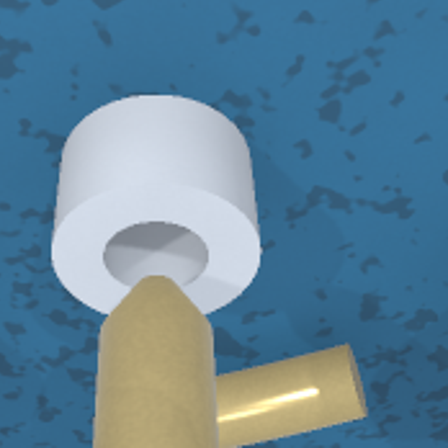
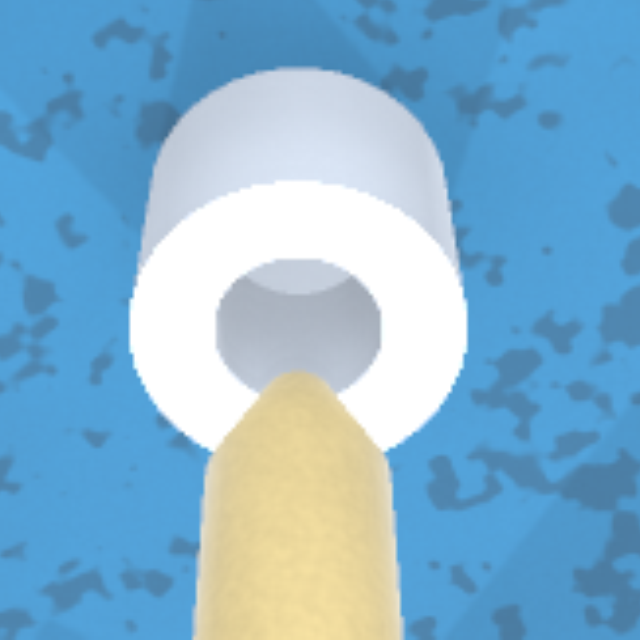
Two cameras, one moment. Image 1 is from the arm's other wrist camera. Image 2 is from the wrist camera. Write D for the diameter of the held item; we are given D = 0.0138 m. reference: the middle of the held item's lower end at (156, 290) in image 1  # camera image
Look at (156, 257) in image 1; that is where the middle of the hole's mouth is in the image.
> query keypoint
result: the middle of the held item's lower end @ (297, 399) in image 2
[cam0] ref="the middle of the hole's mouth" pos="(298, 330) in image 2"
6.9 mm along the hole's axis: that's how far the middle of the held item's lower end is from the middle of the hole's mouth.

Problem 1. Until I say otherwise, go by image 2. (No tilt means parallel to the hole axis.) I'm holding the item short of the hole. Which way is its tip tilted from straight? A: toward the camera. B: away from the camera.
A

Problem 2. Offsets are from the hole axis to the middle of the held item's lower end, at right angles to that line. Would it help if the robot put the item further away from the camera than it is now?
No

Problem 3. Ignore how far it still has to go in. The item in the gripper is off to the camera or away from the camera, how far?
Away from the camera, 1 mm.
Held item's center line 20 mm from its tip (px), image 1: (156, 409)
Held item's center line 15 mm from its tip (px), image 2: (298, 561)
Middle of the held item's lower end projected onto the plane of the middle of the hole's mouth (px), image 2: (297, 341)
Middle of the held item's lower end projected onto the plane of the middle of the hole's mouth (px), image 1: (156, 252)
